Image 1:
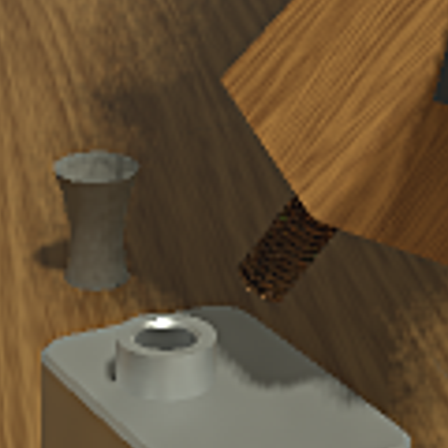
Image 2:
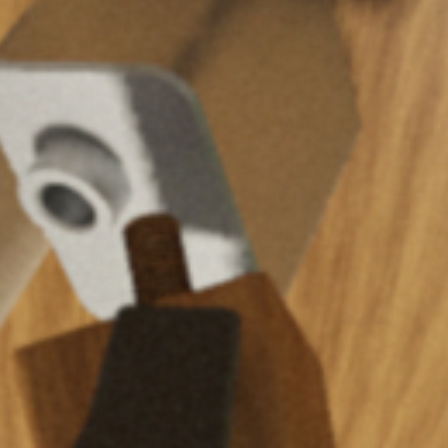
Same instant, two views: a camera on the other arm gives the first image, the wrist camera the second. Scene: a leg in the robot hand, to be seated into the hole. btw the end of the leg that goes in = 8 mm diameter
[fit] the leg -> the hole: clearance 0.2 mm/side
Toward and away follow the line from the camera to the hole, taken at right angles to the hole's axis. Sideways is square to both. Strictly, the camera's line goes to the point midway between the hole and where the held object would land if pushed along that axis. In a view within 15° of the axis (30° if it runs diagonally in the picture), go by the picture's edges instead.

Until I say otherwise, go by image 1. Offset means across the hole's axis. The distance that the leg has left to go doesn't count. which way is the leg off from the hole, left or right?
right

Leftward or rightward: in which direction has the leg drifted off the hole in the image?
Rightward

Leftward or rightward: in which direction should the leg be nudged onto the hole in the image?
Leftward

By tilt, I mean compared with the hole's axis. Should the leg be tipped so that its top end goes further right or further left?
left

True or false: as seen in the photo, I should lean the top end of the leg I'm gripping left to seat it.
True

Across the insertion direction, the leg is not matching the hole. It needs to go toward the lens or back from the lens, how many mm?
Toward the lens, 8.8 mm.

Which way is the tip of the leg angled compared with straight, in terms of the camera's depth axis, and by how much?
Away from the camera, 3.2°

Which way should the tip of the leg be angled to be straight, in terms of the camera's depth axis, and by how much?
Toward the camera, 3.2°

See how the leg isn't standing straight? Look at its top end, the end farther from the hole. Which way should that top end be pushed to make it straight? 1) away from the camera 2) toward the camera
1
